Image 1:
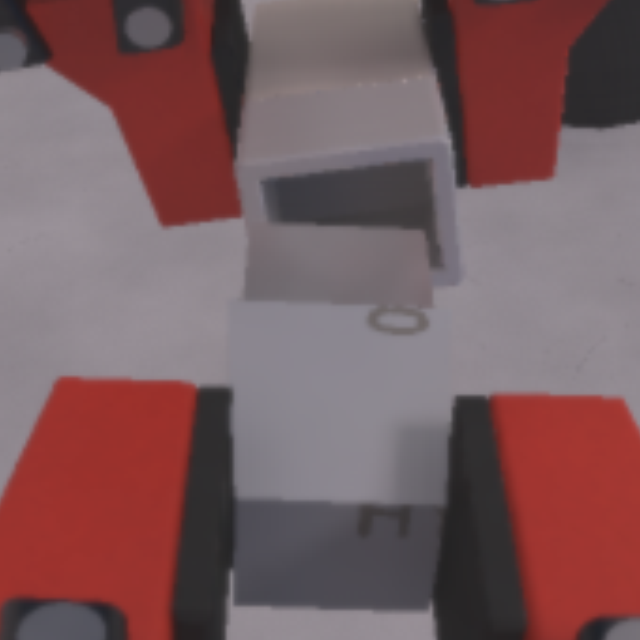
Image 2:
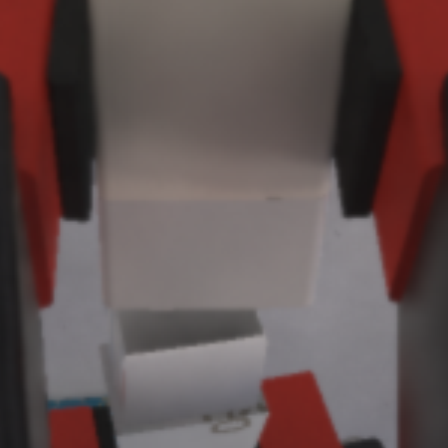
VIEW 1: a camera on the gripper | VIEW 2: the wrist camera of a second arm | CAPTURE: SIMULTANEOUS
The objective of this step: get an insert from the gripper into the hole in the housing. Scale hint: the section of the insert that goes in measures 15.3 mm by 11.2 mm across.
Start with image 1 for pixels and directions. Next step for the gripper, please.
Tilt the insert's rear end 3° nearer to the camera, pivoting on its tip. Twist it 11° anticlockwise, as seen from its rear end. Move the insert 2.0 mm to the right. Then slide it straight in.

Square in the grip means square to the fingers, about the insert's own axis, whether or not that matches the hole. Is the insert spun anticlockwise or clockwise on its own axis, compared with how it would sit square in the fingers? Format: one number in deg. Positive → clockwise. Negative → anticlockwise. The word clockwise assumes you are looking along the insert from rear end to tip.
0
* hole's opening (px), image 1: (353, 226)
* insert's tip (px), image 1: (334, 276)
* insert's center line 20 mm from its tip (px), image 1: (335, 419)
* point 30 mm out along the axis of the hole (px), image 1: (364, 414)
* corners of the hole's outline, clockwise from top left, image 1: (259, 181), (430, 160), (442, 270), (279, 290)
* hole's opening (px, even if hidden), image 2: (206, 252)
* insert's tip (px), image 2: (185, 307)
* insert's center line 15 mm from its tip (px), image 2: (181, 383)
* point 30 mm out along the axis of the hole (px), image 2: (199, 419)
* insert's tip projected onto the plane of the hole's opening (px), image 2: (186, 251)
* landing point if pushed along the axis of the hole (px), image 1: (332, 230)
